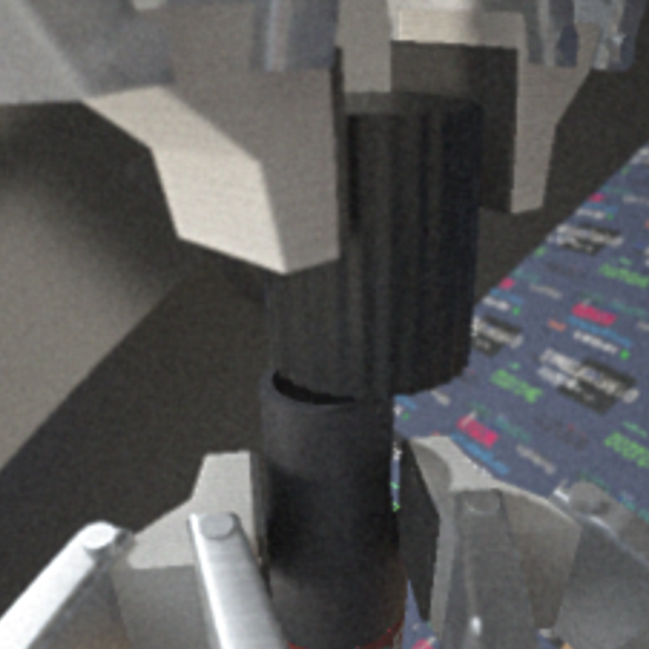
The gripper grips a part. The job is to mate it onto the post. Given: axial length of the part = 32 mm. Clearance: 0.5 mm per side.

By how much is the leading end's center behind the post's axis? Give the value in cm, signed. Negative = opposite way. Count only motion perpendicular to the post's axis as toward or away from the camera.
-0.86
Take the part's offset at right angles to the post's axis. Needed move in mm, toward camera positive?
-8.6 mm
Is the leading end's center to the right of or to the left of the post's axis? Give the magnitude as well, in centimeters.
Right, 0.57 cm
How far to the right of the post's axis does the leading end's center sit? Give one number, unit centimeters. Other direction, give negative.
0.57
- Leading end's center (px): [369, 350]
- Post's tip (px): [327, 377]
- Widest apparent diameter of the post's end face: 136 px
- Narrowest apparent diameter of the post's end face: 63 px
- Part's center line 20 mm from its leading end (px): [369, 197]
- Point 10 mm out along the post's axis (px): [325, 313]
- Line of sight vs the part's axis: 64.4°
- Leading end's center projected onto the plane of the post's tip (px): [368, 406]
